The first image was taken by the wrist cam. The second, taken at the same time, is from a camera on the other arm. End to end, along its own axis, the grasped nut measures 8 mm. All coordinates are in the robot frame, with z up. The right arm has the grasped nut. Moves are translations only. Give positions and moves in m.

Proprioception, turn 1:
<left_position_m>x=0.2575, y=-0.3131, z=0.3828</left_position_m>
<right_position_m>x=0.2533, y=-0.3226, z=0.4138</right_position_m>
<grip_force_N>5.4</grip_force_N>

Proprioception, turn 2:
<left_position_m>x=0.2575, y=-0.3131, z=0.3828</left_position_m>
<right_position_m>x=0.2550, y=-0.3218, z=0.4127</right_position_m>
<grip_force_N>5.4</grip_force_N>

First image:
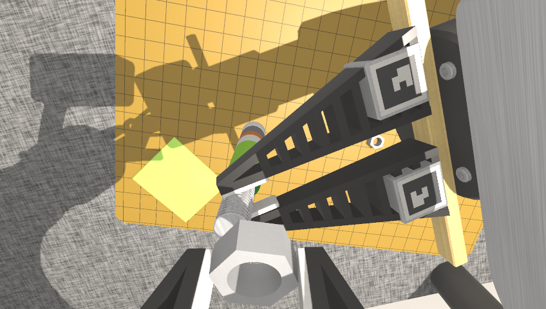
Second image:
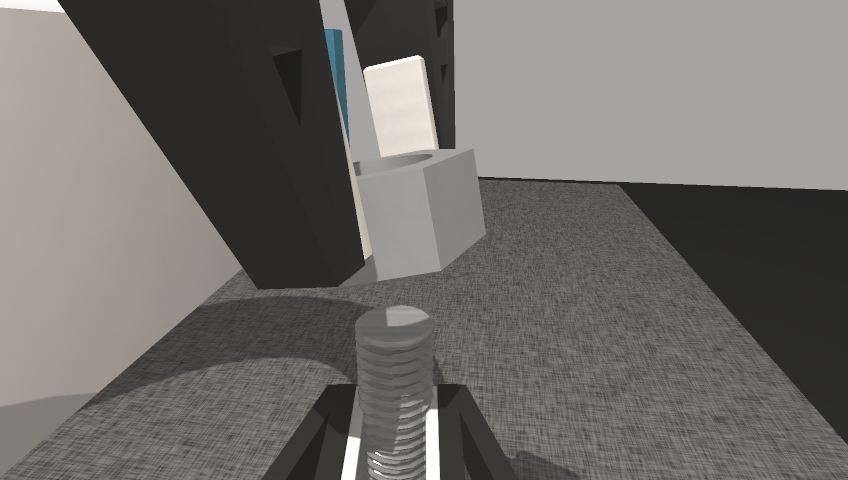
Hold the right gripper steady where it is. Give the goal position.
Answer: x=0.2550, y=-0.3218, z=0.4127
